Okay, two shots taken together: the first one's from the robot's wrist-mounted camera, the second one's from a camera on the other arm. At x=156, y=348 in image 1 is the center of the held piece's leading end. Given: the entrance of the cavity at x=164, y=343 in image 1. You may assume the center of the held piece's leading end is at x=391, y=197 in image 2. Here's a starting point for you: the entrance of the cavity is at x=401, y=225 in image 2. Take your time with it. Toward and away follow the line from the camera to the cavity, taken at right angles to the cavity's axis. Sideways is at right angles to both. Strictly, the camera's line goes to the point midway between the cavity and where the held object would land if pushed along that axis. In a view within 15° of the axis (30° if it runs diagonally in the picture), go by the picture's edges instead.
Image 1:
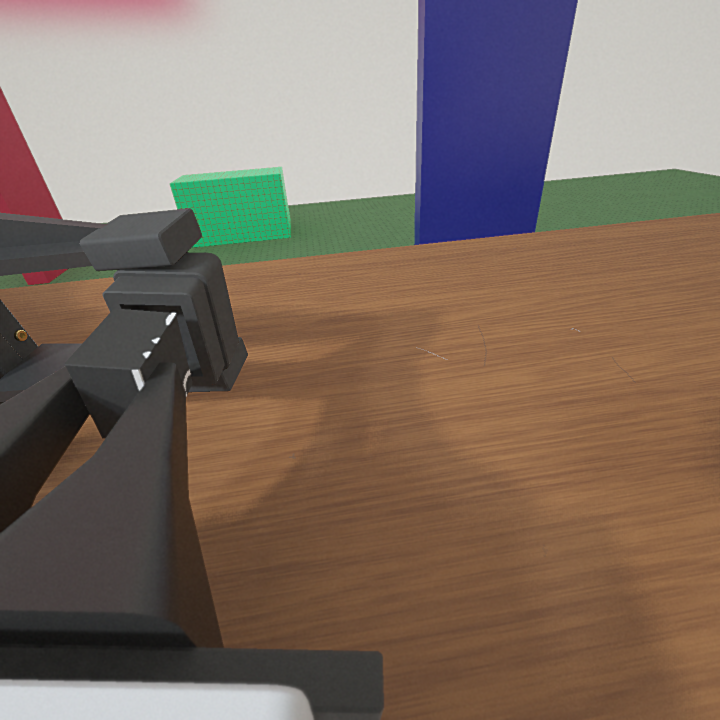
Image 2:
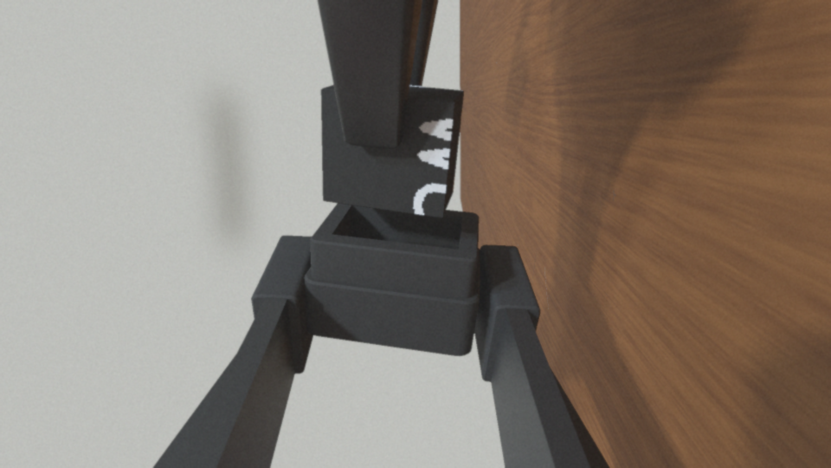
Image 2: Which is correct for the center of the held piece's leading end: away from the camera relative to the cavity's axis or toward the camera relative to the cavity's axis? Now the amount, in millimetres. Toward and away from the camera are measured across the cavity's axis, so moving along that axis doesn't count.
Away, 1 mm
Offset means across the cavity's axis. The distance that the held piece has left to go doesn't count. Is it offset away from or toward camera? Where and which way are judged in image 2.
Away
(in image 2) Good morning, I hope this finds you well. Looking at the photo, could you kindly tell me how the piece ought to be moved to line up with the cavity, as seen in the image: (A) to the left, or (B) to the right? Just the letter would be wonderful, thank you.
B
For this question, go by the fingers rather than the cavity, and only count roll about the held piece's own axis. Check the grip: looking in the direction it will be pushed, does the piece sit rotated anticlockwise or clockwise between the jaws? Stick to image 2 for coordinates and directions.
It sits rotated clockwise between the jaws.
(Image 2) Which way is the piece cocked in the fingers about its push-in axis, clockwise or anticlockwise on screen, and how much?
clockwise, 4°
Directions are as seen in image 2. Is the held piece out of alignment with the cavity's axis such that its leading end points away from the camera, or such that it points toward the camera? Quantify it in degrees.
Toward, 1°
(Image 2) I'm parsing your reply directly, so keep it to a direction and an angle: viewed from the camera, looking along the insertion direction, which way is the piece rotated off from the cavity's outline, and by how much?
clockwise 4°
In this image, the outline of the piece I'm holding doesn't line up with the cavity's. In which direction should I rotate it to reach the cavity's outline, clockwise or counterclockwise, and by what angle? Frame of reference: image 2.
Counterclockwise, 4°.
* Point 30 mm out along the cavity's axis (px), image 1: x=117, y=415
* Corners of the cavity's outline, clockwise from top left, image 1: x=119, y=304, x=180, y=305, x=203, y=376, x=150, y=375
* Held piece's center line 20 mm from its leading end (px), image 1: x=125, y=396
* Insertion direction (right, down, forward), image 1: [0.01, -0.64, 0.77]
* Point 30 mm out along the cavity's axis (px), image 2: x=408, y=90
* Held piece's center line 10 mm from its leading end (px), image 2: x=393, y=154
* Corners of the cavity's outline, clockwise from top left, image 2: x=352, y=204, x=462, y=217, x=459, y=249, x=331, y=234
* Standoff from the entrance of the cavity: 6 mm
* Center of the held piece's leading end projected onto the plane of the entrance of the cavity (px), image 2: x=389, y=222
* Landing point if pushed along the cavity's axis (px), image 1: x=165, y=335
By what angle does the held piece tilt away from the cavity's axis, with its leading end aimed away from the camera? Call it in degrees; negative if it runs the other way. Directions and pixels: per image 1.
1
